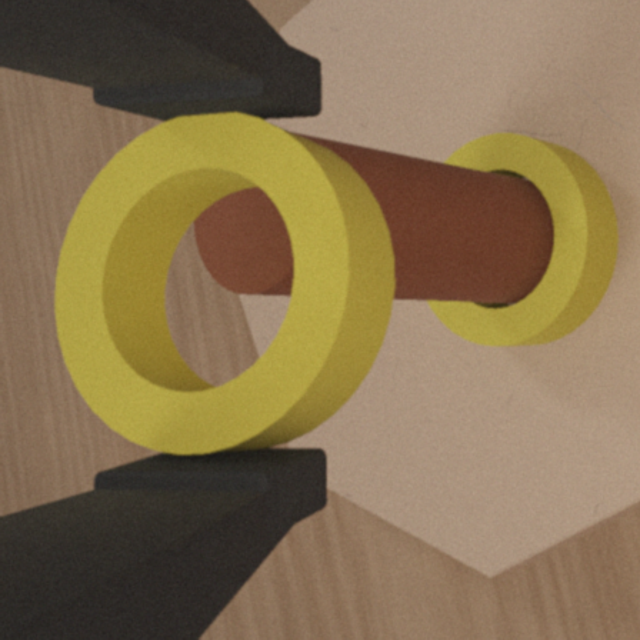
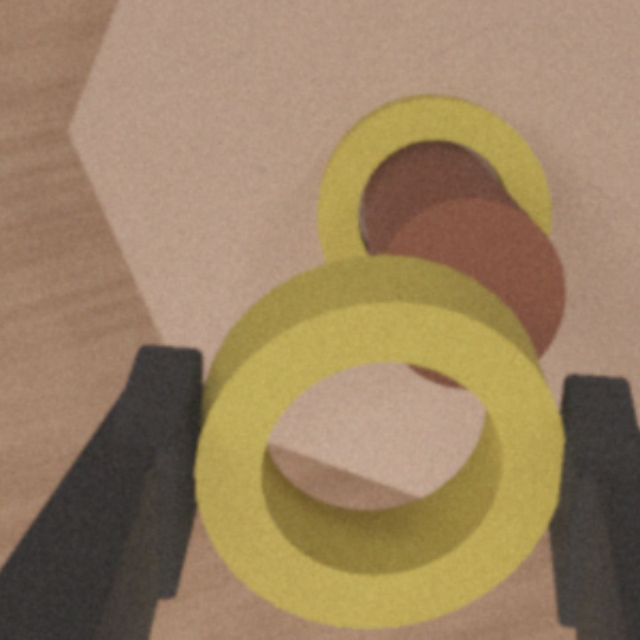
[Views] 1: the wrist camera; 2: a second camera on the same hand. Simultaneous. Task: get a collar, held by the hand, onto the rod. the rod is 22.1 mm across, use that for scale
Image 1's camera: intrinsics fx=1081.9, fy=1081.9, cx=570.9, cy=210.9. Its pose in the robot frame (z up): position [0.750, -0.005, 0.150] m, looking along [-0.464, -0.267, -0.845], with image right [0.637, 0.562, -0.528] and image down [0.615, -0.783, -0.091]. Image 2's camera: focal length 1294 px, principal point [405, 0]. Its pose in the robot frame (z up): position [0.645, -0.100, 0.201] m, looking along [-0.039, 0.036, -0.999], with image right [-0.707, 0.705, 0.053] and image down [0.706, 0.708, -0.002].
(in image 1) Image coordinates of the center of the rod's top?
[250, 209]
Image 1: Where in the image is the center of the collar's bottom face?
[252, 288]
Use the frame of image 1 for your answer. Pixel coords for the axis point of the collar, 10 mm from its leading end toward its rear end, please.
[198, 278]
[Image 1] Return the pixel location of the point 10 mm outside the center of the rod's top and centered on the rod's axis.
[186, 202]
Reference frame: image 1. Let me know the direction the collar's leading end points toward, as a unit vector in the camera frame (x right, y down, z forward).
[0.30, 0.17, 0.94]
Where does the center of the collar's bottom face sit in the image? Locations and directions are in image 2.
[374, 411]
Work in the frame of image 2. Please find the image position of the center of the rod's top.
[471, 294]
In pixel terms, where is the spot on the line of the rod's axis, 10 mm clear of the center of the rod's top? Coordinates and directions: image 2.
[480, 315]
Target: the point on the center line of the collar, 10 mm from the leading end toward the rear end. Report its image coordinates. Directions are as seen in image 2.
[382, 467]
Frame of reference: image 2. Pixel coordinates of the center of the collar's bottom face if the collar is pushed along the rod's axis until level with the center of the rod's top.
[372, 386]
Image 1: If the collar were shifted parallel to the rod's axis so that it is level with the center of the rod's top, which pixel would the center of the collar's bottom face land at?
[310, 290]
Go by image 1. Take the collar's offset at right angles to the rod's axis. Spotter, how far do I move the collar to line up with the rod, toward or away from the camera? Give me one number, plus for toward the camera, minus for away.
-12.1 mm
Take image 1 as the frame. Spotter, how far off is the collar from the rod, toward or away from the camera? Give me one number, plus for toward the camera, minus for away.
+12.1 mm
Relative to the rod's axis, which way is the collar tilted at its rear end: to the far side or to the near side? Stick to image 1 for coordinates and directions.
near side
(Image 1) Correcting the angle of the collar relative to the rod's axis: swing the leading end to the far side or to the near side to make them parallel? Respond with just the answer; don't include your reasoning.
near side
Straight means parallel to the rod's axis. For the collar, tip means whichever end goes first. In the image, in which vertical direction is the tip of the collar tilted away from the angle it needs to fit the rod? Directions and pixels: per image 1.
Down
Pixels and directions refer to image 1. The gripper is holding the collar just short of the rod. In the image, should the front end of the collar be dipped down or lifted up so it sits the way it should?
up
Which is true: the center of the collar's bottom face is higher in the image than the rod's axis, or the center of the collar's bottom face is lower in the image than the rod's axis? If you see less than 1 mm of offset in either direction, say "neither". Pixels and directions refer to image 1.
lower
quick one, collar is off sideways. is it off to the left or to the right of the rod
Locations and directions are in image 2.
to the left
